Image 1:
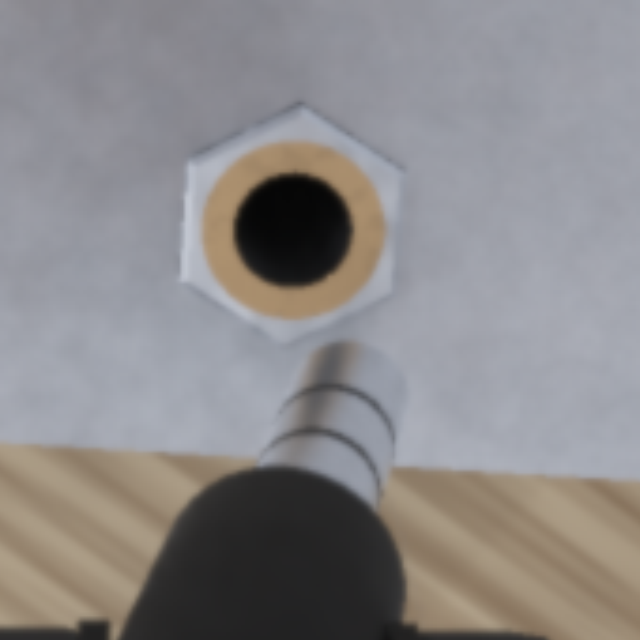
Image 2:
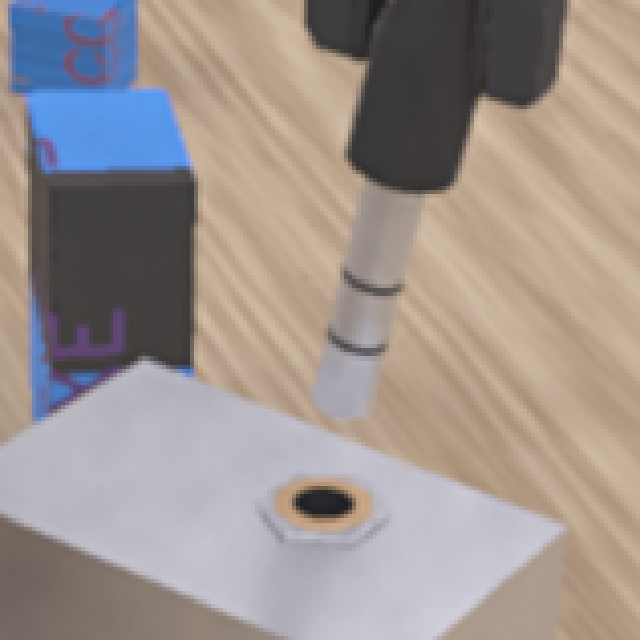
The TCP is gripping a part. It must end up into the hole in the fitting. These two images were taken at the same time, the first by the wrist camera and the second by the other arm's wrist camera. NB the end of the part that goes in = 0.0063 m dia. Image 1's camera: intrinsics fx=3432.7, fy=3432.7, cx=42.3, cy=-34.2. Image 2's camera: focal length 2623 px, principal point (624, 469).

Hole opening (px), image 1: (293, 230)
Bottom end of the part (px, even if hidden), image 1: (351, 393)
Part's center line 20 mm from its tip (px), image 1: (307, 513)
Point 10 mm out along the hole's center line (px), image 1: (305, 278)
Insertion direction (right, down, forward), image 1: [0.01, -0.17, 0.98]
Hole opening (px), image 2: (323, 503)
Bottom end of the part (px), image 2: (340, 407)
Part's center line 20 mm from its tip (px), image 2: (380, 248)
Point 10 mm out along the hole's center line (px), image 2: (328, 420)
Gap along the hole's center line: 7.1 mm
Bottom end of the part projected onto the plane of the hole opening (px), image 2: (337, 465)
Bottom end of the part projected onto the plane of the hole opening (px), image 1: (341, 355)
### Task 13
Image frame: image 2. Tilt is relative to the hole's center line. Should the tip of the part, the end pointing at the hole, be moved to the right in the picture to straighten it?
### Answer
Yes
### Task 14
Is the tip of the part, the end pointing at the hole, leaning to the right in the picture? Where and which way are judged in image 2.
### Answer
No
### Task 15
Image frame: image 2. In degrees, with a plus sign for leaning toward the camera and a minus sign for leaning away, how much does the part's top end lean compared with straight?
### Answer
+5.5°
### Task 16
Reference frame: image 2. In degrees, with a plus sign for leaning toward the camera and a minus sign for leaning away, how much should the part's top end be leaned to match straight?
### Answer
-5.5°
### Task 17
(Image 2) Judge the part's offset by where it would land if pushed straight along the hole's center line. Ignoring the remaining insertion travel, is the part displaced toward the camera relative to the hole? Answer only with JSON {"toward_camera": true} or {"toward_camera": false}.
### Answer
{"toward_camera": false}
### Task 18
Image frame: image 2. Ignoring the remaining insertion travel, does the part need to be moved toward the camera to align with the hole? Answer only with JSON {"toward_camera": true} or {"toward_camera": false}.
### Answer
{"toward_camera": true}
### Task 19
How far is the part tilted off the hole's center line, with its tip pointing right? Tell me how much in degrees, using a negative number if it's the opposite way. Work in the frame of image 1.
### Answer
10.2
